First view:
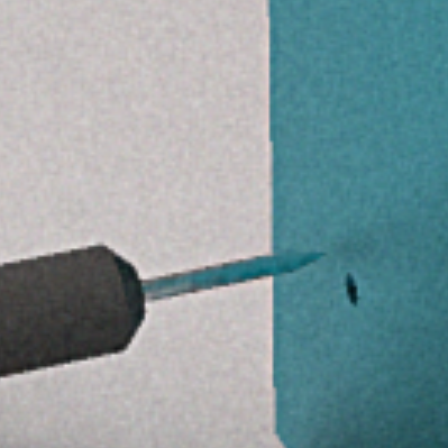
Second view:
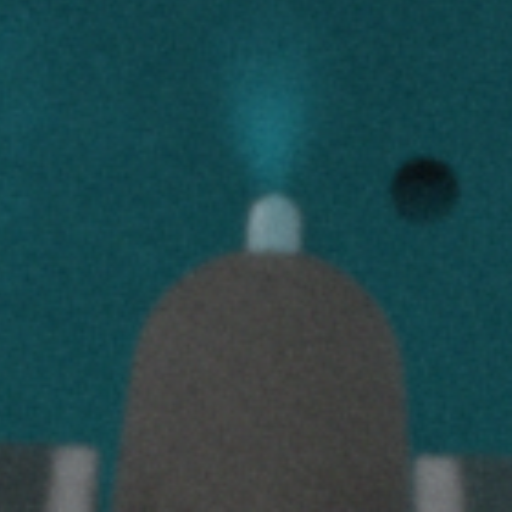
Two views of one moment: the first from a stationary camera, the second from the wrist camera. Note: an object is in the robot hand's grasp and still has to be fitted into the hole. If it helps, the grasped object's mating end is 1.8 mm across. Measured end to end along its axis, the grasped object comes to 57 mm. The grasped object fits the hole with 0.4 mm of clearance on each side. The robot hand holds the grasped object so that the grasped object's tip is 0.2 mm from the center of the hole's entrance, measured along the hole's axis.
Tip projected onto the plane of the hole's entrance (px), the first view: (325, 253)
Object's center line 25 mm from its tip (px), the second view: (263, 478)
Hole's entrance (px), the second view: (424, 191)
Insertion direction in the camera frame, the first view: [0.93, -0.21, 0.30]
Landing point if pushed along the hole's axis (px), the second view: (275, 196)
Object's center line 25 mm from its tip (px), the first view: (26, 315)
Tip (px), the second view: (275, 197)

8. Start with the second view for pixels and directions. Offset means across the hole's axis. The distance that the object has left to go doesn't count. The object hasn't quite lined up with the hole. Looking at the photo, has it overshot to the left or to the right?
It has overshot to the left.
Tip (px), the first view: (324, 254)
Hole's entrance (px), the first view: (351, 289)
